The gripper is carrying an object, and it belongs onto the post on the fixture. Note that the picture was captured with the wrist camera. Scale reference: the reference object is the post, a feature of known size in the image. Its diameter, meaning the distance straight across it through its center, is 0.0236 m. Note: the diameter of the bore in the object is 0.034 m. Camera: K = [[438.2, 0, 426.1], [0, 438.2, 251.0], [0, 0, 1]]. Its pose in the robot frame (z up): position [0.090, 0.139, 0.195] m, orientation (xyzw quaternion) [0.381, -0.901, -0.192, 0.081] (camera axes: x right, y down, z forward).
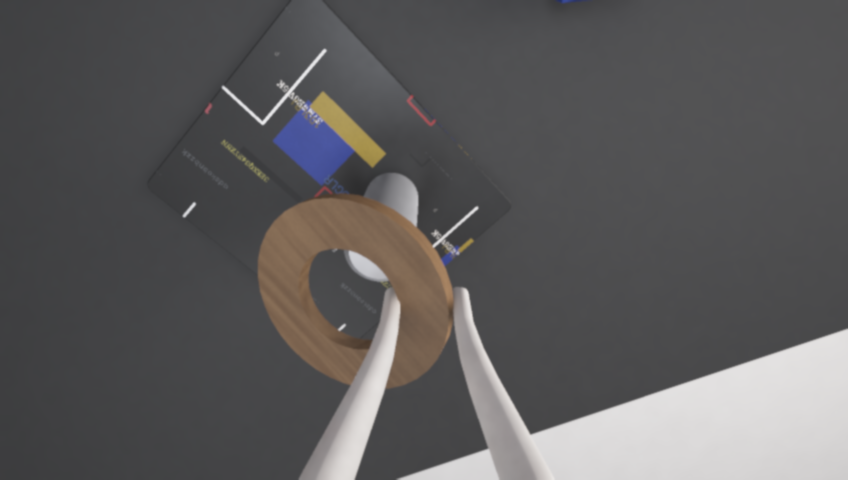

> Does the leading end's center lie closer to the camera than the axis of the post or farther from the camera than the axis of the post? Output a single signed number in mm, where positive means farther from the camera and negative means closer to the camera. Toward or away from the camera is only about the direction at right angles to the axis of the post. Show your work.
Leading end at [355, 292], post at [378, 252]
Gap along the axis ≈ 11.4 mm
Pushed straight on, it lands at [360, 276]
Its miss has a component of 27.6 px farther from the camera
Scale that way ≈ 2.7 px/mm
Offset = 27.6 / 2.7 = 10.2 mm
So: 10.2
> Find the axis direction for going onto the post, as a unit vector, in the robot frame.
[0.00, 0.00, -1.00]
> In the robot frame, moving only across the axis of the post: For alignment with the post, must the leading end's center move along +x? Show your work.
Move right ≈ 3.7 mm, along [-0.87, -0.49, 0.00]
Move farther from the camera ≈ -10.2 mm, along [-0.49, 0.87, 0.00]
x: 3.7 × -0.87 + -10.2 × -0.49 = 1.8 mm
So: Yes
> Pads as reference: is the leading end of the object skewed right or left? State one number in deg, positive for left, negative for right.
-19
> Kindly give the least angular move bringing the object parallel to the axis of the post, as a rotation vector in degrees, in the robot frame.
[13, -14, 0]
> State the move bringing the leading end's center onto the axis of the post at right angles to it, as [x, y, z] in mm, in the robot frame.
[1.8, -10.7, 0.0]
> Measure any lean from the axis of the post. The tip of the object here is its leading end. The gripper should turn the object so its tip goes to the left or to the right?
So the tip goes to the left.
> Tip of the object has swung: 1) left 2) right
2
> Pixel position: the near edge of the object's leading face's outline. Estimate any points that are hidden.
[376, 200]
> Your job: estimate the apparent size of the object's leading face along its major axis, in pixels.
206 px
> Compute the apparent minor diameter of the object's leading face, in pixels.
160 px
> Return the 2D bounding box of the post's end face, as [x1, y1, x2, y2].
[348, 224, 408, 278]
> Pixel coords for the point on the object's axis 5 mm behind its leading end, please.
[347, 300]
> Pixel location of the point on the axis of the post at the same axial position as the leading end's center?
[375, 267]
